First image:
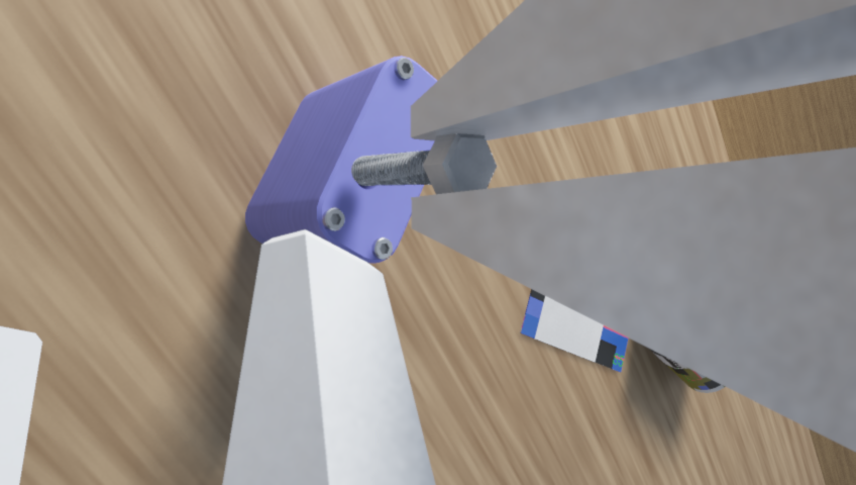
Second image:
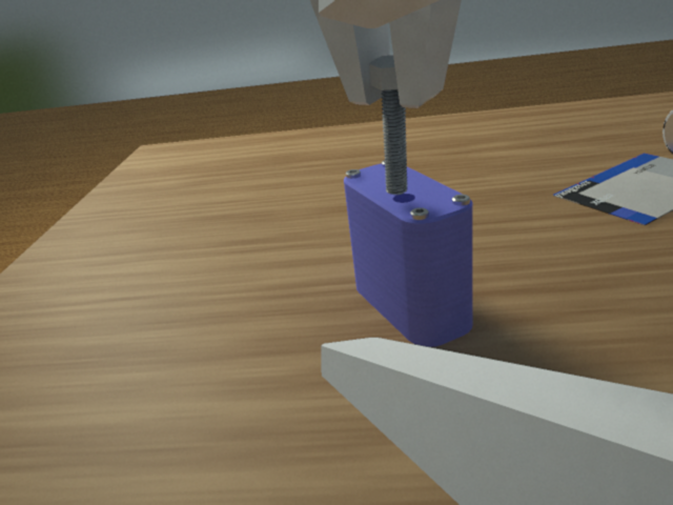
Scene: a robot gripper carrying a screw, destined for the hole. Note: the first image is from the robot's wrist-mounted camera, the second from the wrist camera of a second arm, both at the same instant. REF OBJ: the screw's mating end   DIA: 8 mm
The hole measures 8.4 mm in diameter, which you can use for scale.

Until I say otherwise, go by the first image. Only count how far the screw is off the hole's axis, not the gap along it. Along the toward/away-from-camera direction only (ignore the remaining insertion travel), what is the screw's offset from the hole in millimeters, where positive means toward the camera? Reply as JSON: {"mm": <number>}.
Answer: {"mm": 4}
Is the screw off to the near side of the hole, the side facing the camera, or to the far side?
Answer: near
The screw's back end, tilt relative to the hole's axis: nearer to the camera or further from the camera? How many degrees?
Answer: Nearer, 3 degrees
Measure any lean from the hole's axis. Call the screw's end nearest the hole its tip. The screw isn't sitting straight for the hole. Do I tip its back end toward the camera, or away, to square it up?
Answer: Away
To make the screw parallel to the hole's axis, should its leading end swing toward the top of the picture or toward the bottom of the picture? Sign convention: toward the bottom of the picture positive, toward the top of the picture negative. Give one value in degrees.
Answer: 3
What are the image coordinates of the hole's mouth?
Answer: [367, 174]
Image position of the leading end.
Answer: [363, 171]
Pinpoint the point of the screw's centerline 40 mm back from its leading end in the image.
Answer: [454, 166]
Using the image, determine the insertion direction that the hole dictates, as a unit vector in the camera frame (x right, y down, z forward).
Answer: [-0.61, -0.01, 0.79]
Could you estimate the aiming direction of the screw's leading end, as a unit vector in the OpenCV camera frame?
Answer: [-0.57, -0.07, 0.82]
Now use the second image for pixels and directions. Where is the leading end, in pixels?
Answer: [396, 190]
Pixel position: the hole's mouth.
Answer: [404, 198]
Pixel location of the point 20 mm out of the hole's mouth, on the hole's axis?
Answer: [400, 145]
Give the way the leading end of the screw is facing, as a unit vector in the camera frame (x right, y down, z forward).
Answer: [0.09, 0.83, 0.54]
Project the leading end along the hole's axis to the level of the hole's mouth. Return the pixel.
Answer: [397, 202]
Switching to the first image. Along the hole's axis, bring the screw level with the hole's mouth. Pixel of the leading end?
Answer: [354, 172]
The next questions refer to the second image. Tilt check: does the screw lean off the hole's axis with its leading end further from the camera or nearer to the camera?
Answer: Further
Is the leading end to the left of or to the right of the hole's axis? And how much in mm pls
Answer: Left, 2 mm
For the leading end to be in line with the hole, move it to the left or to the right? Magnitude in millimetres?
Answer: Right, 2 mm
